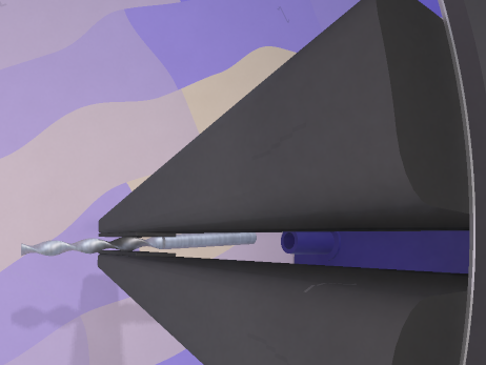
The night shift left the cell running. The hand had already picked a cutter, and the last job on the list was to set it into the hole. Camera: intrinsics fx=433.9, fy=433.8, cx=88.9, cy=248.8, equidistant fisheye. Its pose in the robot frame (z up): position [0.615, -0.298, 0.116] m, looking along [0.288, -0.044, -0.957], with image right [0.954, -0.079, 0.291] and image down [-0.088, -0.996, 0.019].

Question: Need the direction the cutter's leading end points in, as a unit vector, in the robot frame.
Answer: [1.00, -0.03, 0.05]
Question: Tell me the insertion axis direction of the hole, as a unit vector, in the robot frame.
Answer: [0.99, -0.10, 0.00]
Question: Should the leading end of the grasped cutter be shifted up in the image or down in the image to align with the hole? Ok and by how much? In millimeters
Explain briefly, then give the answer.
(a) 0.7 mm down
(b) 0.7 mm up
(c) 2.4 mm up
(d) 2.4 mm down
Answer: Leading end at (253, 237), hole at (289, 240)
Gap along the axis ≈ 14.5 mm
Pushed straight in, it lands at (289, 238)
Its miss has a component of 2.2 px up in the image
Scale that way ≈ 3.32 px/mm
Offset = 2.2 / 3.32 = 0.7 mm
Answer: a
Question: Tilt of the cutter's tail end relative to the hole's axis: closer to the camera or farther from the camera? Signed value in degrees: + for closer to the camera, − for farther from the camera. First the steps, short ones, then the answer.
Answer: If it were straight, the cutter would be seen about 51° from end-on
It's seen about 54° from end-on
Its tail end leans 54 - 51 = 3° farther from the camera, so its leading end points closer to the camera
Answer: -3
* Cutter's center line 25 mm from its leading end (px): (175, 241)
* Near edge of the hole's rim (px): (294, 241)
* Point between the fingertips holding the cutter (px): (115, 243)
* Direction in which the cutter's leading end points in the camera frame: [0.97, -0.05, 0.25]
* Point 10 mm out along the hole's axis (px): (264, 239)
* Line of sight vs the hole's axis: 47 degrees
